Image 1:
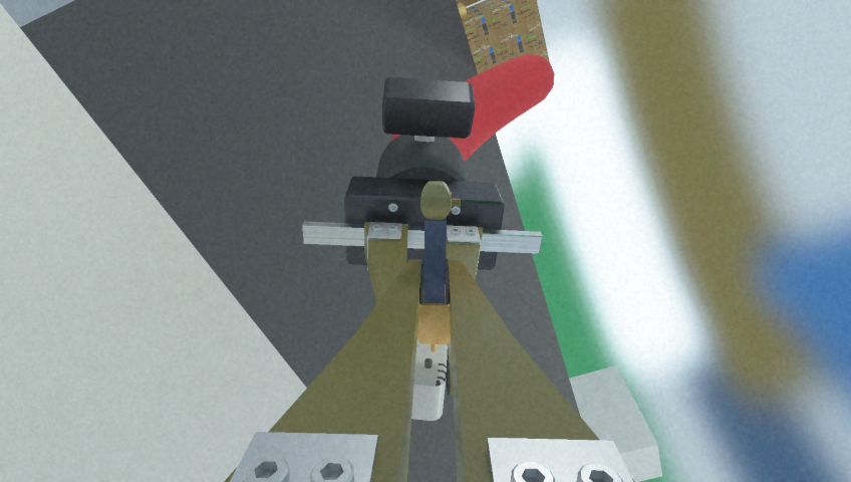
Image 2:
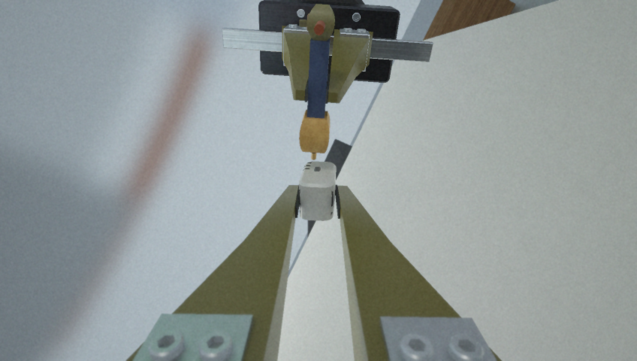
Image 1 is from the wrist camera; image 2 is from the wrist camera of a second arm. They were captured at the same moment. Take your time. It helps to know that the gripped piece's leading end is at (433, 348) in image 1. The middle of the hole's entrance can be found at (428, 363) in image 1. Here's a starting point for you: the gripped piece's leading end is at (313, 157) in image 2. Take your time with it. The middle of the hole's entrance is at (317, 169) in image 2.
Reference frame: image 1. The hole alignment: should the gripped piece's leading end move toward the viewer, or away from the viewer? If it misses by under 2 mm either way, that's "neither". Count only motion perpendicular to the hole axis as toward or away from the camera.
neither
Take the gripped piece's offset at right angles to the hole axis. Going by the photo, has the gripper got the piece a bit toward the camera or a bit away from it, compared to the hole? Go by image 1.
A bit away from the camera, 1.1 mm.
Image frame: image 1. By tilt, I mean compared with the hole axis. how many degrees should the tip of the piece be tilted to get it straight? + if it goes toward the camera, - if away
-5.8°
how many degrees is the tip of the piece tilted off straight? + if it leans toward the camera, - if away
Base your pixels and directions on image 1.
+5.8°
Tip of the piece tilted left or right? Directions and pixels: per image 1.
Right
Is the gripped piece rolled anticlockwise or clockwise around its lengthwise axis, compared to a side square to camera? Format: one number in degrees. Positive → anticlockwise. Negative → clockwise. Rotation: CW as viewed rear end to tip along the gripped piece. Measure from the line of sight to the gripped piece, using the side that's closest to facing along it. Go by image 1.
0.0
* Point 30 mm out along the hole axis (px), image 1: (434, 287)
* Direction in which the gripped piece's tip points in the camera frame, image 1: [0.00, 0.95, 0.32]
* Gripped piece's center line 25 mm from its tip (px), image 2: (317, 98)
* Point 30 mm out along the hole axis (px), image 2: (317, 97)
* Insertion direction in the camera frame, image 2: [0.00, 0.91, 0.42]
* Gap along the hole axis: 5.6 mm
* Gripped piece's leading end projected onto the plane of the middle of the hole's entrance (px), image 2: (313, 169)
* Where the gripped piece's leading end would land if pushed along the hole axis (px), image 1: (432, 361)
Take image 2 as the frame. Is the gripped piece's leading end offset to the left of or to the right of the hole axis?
Left
